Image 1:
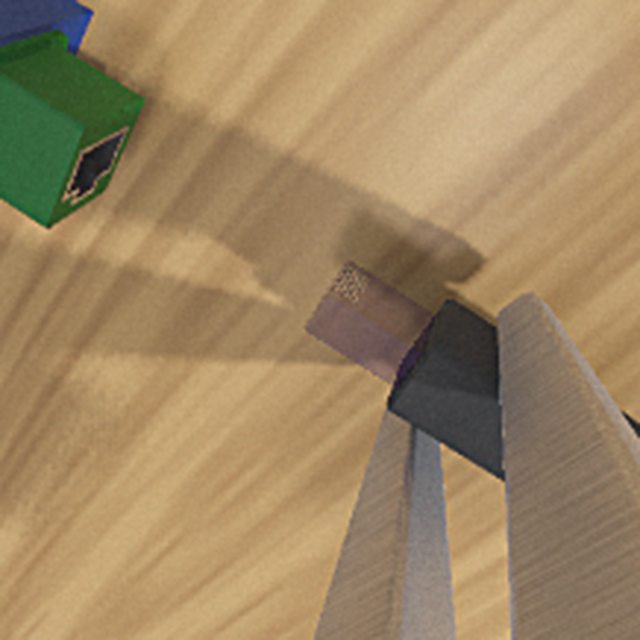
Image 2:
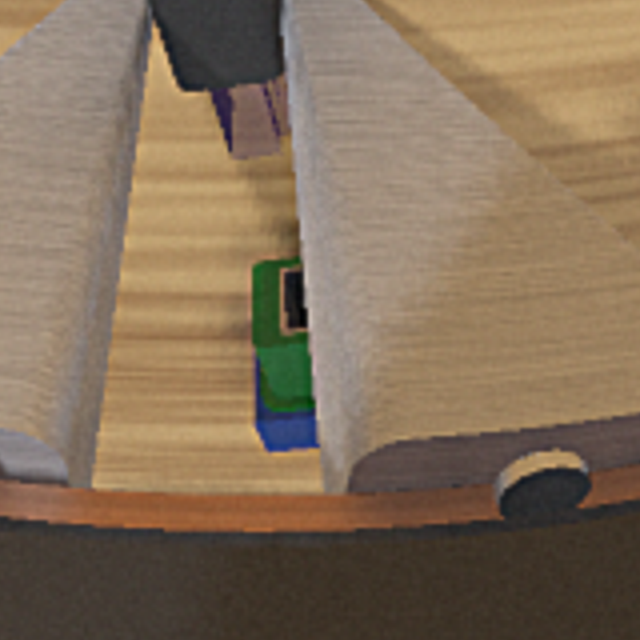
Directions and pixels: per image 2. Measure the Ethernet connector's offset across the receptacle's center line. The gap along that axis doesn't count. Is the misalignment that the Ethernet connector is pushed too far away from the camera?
Yes
